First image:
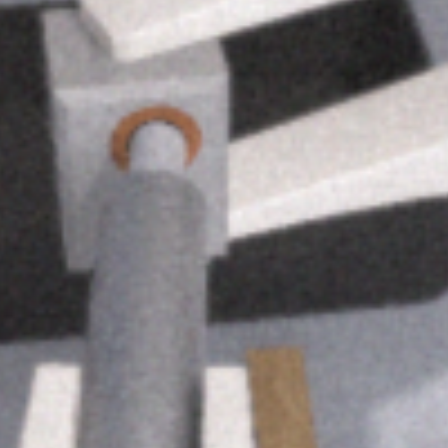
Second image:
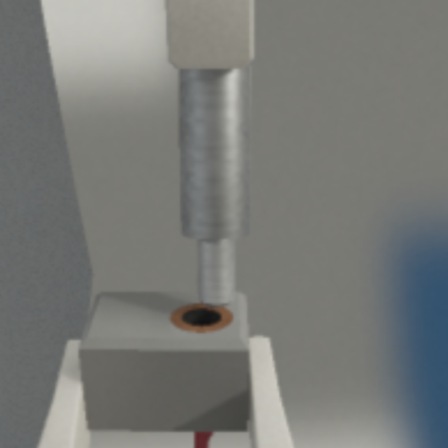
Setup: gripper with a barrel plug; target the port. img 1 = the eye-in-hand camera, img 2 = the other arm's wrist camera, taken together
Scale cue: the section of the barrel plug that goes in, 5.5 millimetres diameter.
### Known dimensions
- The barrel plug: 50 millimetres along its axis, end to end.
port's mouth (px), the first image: x=155, y=143
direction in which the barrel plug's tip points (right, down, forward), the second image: [0.01, 0.99, 0.13]

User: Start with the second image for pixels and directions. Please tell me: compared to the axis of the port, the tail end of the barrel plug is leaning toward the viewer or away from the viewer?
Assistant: away
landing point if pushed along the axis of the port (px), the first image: x=155, y=125
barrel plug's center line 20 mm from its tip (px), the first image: x=150, y=275

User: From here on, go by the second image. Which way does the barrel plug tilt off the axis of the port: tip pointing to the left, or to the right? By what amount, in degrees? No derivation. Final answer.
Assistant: 0 degrees
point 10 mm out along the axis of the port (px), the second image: x=200, y=257
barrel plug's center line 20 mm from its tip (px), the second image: x=215, y=172
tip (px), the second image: x=216, y=303
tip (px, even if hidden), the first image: x=158, y=139
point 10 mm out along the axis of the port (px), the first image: x=169, y=205
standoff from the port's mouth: 2 mm
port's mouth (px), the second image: x=201, y=317
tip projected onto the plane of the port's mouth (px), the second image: x=216, y=317
